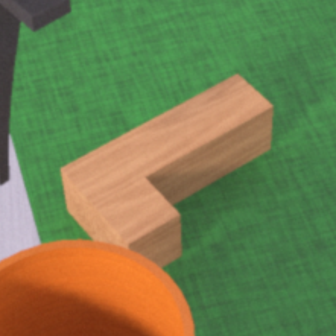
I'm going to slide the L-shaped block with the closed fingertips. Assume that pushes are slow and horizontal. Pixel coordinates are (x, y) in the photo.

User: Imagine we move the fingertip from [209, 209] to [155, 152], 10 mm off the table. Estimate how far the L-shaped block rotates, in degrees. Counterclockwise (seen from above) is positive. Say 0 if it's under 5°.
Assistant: 24
